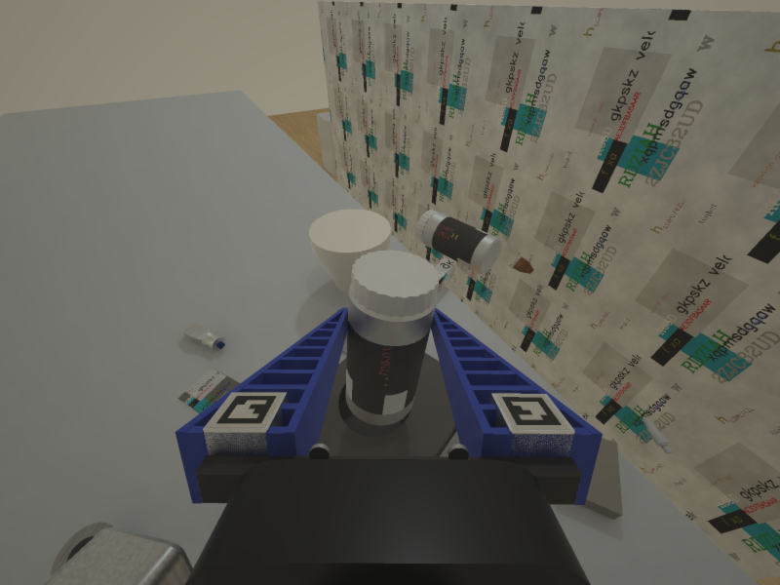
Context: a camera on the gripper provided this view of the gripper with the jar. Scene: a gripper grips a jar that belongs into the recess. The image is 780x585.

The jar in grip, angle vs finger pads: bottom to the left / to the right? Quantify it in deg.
5.4° left

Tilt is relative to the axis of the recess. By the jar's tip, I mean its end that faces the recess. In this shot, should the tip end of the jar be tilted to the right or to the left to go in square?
It should be tilted to the right.

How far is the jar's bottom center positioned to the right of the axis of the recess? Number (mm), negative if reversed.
3.5

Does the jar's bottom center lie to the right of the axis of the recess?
yes

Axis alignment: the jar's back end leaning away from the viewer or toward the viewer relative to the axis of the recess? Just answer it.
away

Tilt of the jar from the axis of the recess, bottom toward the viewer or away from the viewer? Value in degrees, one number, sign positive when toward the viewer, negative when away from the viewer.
6.6

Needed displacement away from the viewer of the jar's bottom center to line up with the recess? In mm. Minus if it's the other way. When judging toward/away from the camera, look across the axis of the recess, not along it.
9.7

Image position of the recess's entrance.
[375, 399]

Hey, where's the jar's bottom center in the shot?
[379, 395]

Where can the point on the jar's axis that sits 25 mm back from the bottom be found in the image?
[382, 373]

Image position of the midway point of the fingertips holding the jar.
[389, 314]

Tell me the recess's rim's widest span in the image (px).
74

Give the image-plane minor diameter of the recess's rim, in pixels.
68

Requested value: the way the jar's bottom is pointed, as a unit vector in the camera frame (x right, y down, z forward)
[-0.10, 0.81, 0.58]

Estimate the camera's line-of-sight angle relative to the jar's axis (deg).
36.3

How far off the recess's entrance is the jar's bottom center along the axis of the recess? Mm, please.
22.6 mm

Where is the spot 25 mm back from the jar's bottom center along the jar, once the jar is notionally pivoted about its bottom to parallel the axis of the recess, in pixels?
[378, 376]

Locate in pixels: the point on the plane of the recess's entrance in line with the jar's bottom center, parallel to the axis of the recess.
[380, 410]

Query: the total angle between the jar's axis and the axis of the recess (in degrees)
8.9
